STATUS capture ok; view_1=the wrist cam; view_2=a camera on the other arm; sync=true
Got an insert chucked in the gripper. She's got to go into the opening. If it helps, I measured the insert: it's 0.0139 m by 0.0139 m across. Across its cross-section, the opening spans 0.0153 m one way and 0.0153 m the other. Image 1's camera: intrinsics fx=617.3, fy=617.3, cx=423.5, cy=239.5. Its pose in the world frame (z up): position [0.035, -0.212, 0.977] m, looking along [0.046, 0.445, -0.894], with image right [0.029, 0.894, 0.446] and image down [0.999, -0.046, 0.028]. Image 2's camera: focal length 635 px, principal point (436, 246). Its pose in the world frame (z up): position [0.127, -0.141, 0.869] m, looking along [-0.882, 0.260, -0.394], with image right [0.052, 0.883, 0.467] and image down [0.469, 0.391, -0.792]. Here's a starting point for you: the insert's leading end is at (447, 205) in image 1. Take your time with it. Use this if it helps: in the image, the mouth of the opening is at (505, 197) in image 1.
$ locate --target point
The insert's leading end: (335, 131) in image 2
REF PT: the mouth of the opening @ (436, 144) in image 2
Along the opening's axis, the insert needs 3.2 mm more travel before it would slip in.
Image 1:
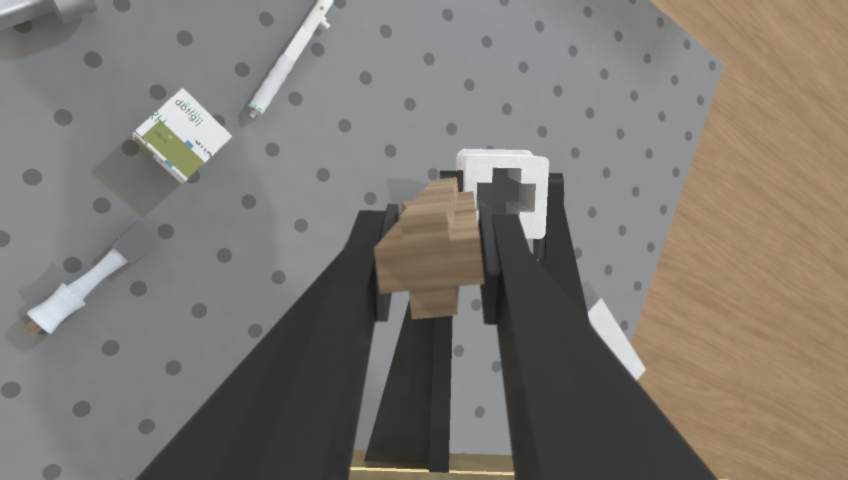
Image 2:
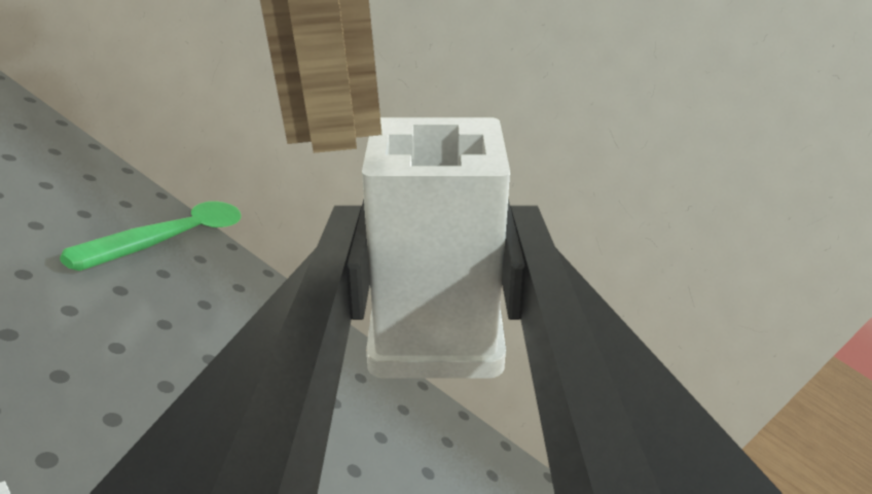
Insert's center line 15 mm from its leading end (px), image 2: (320, 29)
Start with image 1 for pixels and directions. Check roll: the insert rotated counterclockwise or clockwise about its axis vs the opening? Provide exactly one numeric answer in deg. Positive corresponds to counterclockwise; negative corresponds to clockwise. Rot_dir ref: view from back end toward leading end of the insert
8
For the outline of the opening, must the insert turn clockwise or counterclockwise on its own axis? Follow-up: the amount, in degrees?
Clockwise, 8°
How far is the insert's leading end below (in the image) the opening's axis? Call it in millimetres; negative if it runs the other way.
1.9
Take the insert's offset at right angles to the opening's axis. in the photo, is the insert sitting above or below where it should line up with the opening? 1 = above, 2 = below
2
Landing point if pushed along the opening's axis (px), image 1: (447, 204)
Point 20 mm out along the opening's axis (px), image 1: (515, 204)
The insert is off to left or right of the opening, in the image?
Left
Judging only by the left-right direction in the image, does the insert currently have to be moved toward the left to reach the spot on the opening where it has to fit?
No
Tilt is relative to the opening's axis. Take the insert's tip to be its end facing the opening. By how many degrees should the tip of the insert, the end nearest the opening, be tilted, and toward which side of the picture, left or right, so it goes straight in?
2° to the left
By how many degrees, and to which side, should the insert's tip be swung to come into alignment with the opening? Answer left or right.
2 degrees, left
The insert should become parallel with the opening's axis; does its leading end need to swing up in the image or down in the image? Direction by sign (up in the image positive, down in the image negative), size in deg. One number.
0
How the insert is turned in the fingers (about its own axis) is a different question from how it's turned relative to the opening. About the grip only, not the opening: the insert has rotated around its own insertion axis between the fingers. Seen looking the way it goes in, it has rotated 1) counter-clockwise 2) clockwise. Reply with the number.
1
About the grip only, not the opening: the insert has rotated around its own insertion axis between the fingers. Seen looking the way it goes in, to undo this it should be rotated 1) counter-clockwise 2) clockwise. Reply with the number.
2
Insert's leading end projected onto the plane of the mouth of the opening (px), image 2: (336, 150)
